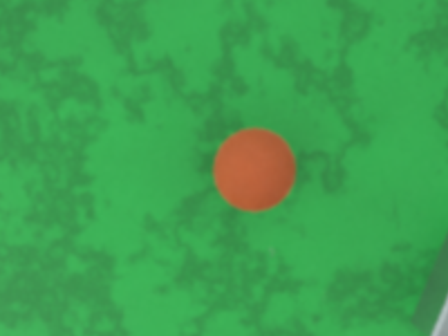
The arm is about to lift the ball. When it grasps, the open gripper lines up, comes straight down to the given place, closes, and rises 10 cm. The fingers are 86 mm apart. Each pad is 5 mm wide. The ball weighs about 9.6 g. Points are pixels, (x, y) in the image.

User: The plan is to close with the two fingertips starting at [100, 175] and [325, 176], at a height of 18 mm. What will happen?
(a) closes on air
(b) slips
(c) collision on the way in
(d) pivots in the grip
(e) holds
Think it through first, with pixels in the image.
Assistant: Way in: clear.
The fingers overlap it by 14 mm from their tips.
Width at the pads: 30 mm
Once gripped, the pads press on it about 10° from head-on.
Weight: about 9.6 g
Center of mass: [254, 170], 2 mm horizontally from the middle of where it's gripped
The pads can hold that.
Answer: e
